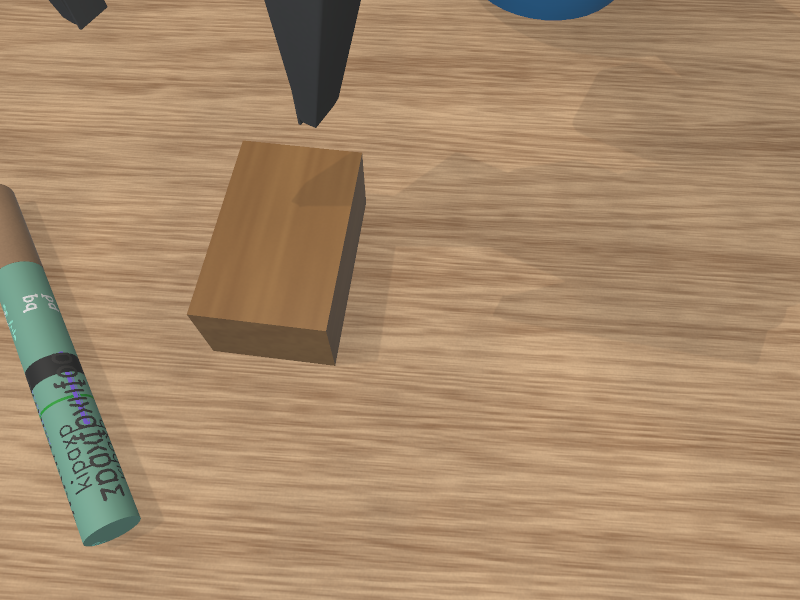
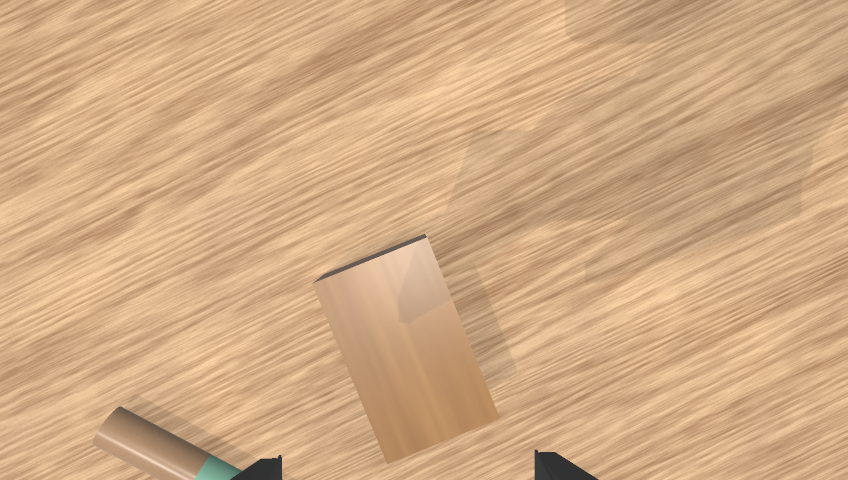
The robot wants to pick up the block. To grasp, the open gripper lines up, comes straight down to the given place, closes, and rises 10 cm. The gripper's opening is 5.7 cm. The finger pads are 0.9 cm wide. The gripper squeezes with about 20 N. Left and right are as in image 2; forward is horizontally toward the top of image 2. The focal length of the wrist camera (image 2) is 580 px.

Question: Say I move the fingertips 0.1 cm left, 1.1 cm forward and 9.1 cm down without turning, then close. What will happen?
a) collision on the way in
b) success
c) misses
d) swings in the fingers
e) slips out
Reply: b
